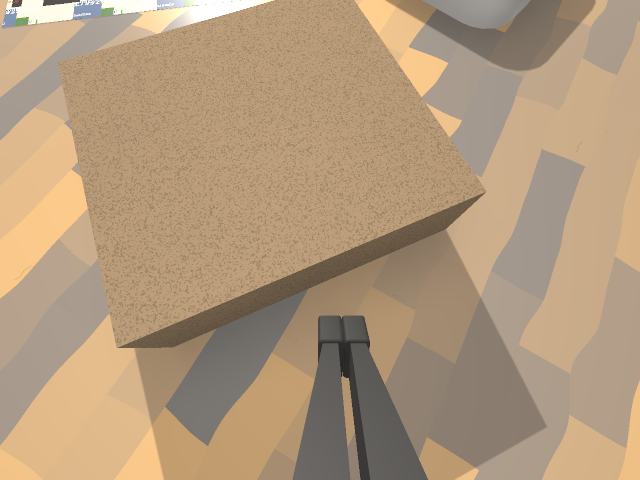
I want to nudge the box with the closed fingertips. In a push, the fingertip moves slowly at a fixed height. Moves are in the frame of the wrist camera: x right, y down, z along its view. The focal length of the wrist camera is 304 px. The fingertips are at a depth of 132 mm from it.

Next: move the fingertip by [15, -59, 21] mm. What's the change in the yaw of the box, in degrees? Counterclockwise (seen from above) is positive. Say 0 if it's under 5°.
14
